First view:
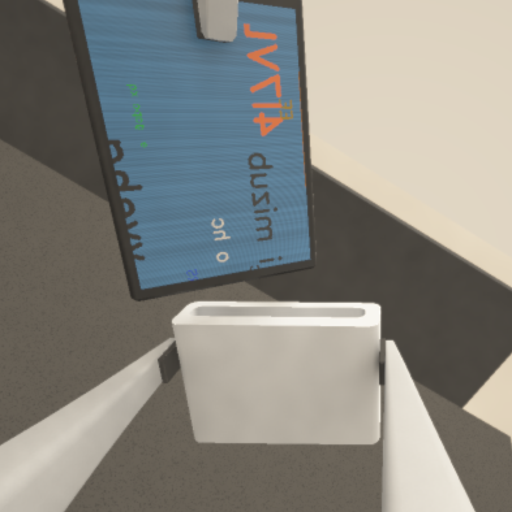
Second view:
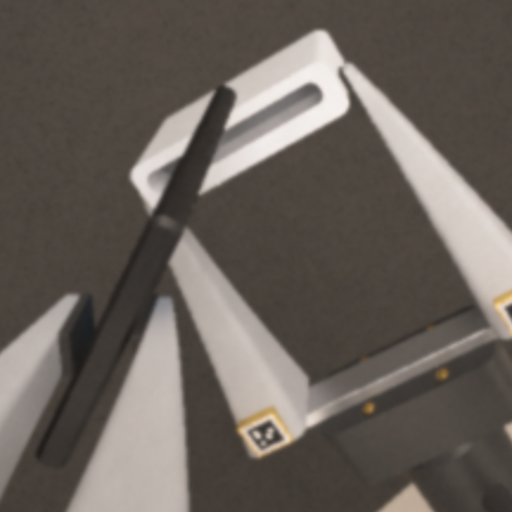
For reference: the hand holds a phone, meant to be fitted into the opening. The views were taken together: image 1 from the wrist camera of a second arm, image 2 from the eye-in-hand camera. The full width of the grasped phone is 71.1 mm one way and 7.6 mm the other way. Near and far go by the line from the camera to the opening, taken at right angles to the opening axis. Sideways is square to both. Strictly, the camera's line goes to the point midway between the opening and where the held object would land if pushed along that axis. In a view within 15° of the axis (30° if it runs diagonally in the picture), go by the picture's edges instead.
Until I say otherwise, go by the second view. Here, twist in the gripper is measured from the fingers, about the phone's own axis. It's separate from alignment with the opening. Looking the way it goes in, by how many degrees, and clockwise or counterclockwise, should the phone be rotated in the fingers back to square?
It should be rotated 26° counterclockwise back to square.
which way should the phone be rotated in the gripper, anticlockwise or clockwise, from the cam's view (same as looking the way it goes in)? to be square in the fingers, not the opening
anticlockwise
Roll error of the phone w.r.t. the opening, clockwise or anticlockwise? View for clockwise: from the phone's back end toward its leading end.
Anticlockwise
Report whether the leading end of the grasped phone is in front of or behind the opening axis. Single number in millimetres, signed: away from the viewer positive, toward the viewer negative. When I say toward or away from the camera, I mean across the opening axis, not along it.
13.8
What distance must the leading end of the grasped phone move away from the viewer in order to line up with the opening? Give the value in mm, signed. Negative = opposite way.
-13.8
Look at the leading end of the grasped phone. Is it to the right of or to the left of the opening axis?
Left
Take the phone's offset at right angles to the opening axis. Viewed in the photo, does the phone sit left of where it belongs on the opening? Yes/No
Yes
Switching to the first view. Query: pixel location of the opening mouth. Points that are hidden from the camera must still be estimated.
[278, 311]
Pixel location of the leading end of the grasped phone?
[233, 281]
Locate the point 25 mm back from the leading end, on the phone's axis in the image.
[225, 221]
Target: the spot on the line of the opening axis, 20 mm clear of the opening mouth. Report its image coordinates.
[274, 266]
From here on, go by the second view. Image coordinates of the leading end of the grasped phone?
[186, 175]
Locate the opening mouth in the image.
[233, 139]
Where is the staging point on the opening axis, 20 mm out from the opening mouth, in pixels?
[226, 159]
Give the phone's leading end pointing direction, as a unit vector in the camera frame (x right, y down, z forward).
[0.01, -0.36, 0.93]
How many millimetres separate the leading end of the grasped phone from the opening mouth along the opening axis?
13.4 mm
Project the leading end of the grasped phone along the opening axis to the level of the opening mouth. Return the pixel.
[192, 161]
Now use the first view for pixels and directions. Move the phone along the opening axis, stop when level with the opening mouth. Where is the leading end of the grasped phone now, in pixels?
[237, 311]
